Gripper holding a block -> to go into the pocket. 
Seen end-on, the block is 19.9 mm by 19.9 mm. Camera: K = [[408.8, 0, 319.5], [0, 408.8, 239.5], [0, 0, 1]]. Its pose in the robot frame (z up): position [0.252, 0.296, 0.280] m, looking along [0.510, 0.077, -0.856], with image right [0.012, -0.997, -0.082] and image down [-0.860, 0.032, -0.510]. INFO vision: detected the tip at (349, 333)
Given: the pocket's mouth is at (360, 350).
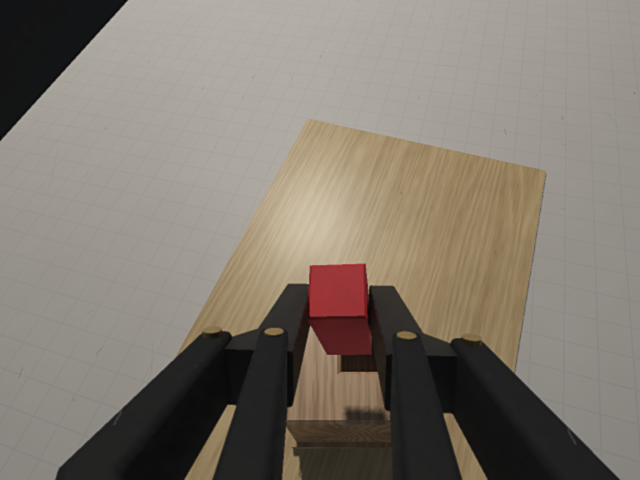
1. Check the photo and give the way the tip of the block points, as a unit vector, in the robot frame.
[0.05, -0.06, -1.00]

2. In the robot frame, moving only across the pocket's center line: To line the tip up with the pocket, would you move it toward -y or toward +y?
-y

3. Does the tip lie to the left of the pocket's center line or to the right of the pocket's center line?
Left

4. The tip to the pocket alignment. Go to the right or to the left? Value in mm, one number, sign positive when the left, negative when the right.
-5

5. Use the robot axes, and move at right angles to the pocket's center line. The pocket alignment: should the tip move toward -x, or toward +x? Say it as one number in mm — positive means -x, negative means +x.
-9

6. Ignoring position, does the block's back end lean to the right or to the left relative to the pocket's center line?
Left

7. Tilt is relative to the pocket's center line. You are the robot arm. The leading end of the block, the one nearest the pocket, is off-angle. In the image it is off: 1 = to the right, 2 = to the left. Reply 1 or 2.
1

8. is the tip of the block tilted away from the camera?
yes

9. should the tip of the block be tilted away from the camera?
no

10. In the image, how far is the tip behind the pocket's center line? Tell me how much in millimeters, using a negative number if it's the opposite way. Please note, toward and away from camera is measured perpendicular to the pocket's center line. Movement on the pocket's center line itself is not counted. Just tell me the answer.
-9

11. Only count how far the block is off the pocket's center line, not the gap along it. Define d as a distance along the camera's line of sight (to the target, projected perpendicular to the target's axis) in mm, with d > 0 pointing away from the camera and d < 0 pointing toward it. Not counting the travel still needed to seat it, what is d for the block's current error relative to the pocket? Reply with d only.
-9

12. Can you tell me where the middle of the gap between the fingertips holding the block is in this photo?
(340, 302)

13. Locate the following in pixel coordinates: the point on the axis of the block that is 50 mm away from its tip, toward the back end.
(338, 295)

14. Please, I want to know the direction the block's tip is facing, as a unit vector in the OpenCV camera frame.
[0.14, 0.46, 0.87]

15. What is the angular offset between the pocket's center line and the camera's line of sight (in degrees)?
21°

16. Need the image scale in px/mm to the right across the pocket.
1.8

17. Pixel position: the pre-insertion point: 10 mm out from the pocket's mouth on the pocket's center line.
(360, 343)

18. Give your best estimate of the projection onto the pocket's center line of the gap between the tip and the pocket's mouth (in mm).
46 mm

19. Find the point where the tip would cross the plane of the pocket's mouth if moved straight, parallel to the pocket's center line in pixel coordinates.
(351, 366)
